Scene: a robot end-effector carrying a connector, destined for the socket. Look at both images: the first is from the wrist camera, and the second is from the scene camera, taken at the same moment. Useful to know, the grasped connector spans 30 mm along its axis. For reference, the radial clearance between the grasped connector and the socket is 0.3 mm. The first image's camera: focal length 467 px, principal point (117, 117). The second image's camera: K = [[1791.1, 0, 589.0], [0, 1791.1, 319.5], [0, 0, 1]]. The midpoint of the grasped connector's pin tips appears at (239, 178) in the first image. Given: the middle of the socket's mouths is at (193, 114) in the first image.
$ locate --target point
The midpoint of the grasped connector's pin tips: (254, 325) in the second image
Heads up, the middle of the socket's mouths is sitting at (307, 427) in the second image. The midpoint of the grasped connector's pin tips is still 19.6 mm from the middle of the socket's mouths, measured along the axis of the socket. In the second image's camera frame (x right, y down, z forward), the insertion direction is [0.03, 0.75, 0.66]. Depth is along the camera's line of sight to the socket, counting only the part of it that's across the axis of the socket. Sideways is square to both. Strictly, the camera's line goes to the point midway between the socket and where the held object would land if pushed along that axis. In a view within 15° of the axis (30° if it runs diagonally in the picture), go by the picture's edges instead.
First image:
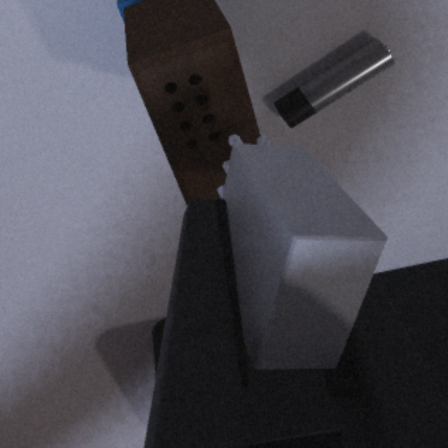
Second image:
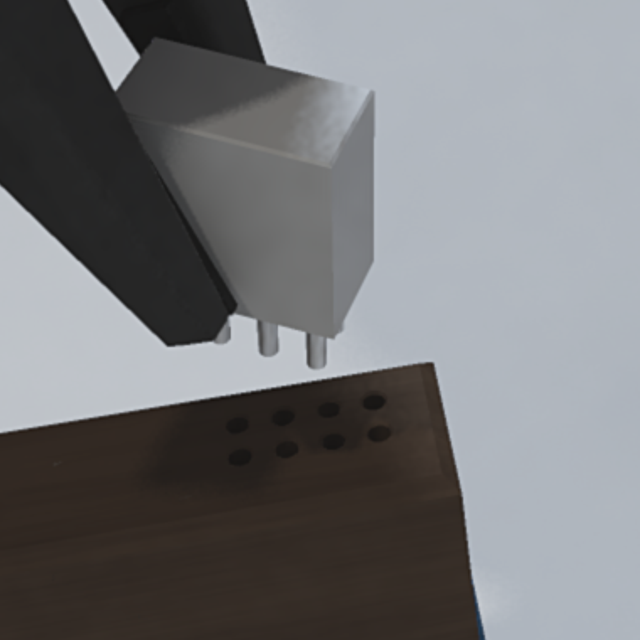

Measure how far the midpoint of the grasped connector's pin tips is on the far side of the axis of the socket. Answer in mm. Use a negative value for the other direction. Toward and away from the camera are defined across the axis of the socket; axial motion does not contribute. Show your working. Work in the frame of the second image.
The second image: leading end at (254, 325), socket at (307, 427)
The first image: leading end at (239, 178), socket at (193, 114)
Let g be the gap along the axis, d the offset away from the second image's camera, and s the offset to the right in the second image
s ≈ -3.3 mm
In the second image it looks 11.1 mm out along the axis: 0.72 g + 0.69 d + 0.01 s = 11.1
In the first image it looks 4.6 mm across the axis (right is positive): -0.99 d - 0.1 s = 4.6
Solving: g = 19.6 mm, d = -4.3 mm
Answer: -4.3

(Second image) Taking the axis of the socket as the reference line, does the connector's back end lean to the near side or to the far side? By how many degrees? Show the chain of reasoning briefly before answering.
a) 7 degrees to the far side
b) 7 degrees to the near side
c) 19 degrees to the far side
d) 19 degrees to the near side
Leading end at (254, 325)
20 mm back along its center line: (245, 179)
If it were straight, that would be at (220, 166)
The difference has a component of 14.5 px to the near side
At about 6.29 px/mm, that's 14.5 / 6.29 = 2.3 mm
Its back end leans asin(2.3 / 20) = 7° that way, so its leading end points to the far side
Answer: b

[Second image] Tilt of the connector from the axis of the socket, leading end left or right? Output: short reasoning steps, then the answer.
Leading end at (254, 325)
20 mm back along its center line: (245, 179)
If it were straight, that would be at (220, 166)
The difference has a component of 21.2 px right
At about 10.9 px/mm, that's 21.2 / 10.9 = 1.9 mm
Its back end leans asin(1.9 / 20) = 5° that way, so its leading end points left
Answer: left

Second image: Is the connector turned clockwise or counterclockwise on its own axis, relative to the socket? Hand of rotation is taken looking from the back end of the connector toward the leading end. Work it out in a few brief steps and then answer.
Across its leading end, its midline runs from (176, 305) to (332, 346)
Matched to the socket, that would run from (169, 333) to (337, 318)
So it's rolled about 27° clockwise
Answer: clockwise

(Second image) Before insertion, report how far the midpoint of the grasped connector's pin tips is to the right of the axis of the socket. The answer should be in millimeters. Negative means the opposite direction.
-3.3
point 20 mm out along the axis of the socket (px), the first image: (211, 174)
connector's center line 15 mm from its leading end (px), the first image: (271, 231)
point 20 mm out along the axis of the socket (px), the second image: (281, 290)
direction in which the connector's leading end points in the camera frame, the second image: [-0.09, 0.68, 0.72]
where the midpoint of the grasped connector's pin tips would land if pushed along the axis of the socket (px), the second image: (282, 460)
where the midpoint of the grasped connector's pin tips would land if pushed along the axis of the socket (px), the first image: (217, 118)

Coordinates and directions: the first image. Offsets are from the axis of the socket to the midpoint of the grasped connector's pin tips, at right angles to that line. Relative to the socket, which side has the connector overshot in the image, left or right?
Right

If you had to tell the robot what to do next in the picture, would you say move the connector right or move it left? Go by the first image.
I'd say move it left.
